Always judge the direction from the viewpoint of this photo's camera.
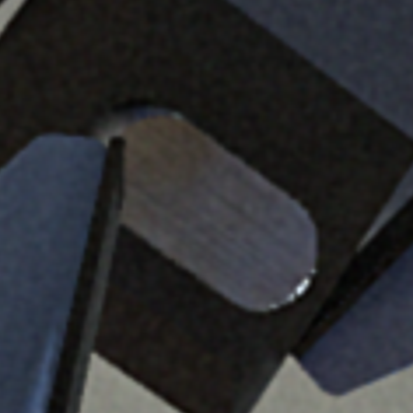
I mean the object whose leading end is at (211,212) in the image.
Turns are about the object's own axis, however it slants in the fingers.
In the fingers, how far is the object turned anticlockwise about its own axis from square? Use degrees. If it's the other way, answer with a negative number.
12
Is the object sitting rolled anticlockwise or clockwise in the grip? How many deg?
12 deg anticlockwise
